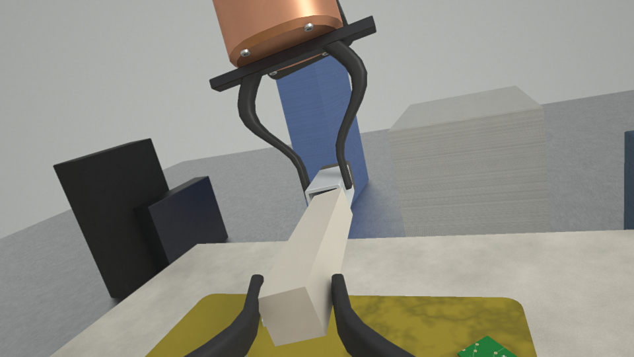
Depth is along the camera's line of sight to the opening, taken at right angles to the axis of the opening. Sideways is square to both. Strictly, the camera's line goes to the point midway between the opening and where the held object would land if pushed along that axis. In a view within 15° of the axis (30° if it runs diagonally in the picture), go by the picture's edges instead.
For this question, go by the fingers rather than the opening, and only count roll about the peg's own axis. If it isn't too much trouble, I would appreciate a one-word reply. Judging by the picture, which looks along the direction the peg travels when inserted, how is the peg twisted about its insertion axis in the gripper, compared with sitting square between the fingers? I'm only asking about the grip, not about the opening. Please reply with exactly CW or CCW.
CCW
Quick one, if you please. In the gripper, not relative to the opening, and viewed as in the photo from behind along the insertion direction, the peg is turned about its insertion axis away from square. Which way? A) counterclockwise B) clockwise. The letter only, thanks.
A
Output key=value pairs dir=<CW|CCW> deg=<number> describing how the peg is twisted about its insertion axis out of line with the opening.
dir=CCW deg=6
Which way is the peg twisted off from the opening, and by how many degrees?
Counterclockwise, 6°
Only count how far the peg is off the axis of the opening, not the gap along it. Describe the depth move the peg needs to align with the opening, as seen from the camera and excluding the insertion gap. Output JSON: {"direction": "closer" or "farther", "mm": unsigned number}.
{"direction": "farther", "mm": 4.1}
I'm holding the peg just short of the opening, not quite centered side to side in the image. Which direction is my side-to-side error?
Rightward.
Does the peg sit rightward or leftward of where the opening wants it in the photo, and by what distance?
Rightward, 3.3 mm
